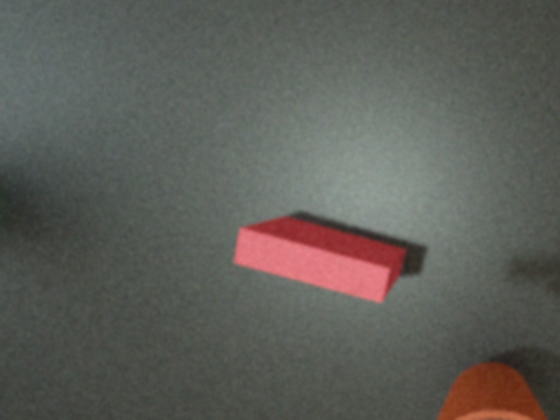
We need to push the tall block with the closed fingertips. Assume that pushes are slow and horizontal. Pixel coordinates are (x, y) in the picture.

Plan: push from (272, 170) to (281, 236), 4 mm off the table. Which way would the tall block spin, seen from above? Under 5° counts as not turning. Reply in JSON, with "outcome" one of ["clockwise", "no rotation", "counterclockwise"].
{"outcome": "counterclockwise"}
